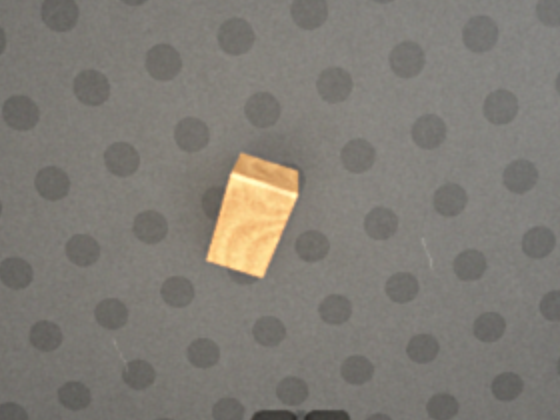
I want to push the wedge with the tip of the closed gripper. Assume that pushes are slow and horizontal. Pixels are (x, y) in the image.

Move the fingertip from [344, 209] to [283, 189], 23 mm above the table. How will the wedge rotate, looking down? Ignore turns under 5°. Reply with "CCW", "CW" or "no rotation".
CCW
